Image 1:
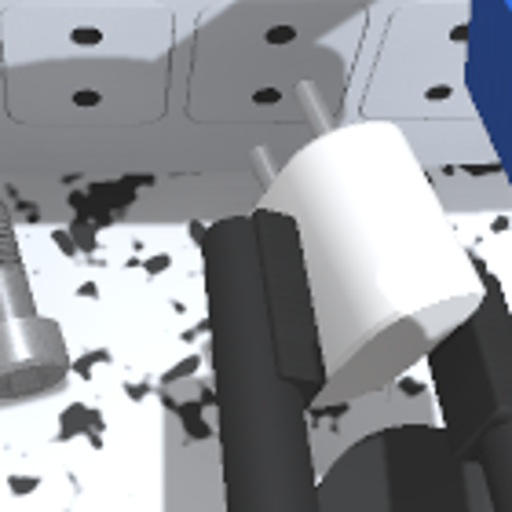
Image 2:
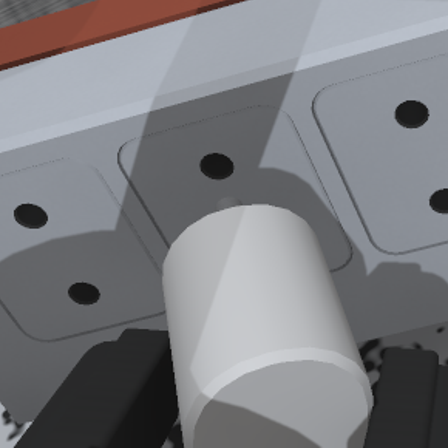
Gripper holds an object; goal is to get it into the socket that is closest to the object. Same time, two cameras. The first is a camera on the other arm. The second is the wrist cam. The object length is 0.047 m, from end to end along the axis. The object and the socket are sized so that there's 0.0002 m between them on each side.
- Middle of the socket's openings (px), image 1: (273, 67)
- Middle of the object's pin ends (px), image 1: (279, 118)
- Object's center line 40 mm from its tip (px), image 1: (373, 316)
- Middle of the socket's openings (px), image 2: (239, 208)
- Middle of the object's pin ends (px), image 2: (233, 255)
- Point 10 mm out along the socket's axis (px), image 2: (231, 248)
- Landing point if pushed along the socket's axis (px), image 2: (242, 213)
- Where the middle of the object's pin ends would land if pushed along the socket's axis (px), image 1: (272, 70)
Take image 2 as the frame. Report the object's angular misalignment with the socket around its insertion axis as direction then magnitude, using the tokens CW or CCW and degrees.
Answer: CW 18
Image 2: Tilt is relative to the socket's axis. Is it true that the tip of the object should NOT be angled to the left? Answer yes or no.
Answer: yes
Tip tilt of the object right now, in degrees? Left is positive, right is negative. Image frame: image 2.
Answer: +14°
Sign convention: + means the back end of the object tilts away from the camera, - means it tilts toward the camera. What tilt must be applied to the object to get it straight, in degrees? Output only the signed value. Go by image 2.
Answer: +9
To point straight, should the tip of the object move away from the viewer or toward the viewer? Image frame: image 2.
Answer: toward
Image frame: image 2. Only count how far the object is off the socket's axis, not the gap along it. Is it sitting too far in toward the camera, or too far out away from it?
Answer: Too far out away from it
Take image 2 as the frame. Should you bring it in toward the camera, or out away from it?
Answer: In toward the camera
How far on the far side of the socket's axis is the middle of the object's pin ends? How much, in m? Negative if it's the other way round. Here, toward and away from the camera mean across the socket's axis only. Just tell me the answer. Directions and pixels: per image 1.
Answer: 0.0010
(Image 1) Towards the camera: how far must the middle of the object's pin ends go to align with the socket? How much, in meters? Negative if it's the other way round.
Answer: 0.0010
